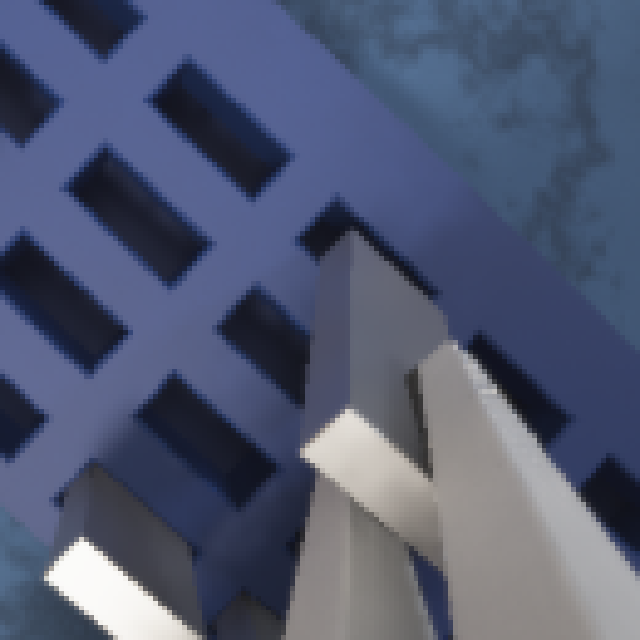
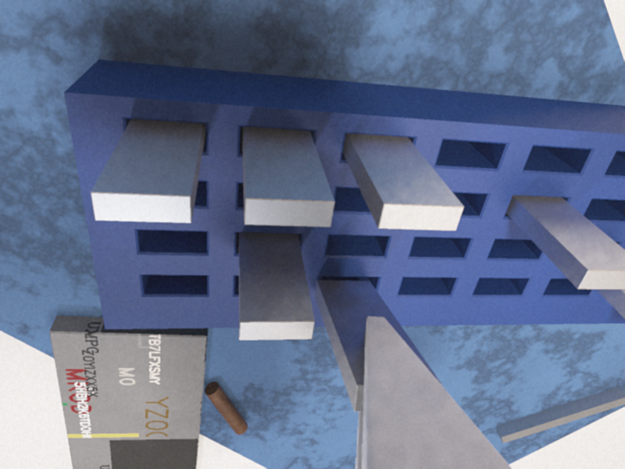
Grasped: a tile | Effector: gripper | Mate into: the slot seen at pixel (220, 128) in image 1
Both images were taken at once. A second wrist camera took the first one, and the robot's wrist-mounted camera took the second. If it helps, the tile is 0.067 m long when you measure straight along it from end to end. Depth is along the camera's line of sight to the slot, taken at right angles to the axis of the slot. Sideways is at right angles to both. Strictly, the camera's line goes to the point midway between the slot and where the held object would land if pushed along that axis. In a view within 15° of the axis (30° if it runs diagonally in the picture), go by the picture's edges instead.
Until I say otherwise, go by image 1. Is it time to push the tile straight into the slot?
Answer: Not yet. Swing the tile's rear end 10.9 deg right and 15.3 deg up in the image, pivoting on its tip. Shift the tile 24.5 mm left and 24.1 mm up in the image. Then push it straight in.
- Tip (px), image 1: (382, 286)
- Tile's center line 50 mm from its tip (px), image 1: (393, 423)
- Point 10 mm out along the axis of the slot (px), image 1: (225, 121)
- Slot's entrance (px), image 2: (427, 287)
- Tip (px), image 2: (342, 289)
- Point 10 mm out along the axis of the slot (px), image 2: (437, 305)
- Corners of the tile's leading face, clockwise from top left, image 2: (316, 279), (369, 281), (367, 298), (315, 297)
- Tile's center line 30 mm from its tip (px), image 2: (361, 325)
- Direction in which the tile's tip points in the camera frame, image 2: [-0.13, -0.25, 0.96]
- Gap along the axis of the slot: 2.5 mm
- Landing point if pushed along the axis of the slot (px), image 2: (341, 284)
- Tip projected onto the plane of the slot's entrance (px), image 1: (379, 286)
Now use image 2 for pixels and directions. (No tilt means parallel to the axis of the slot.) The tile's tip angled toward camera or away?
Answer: away
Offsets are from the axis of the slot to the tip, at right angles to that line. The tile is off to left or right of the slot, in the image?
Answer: Left
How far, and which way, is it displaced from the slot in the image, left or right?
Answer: 29.6 mm left
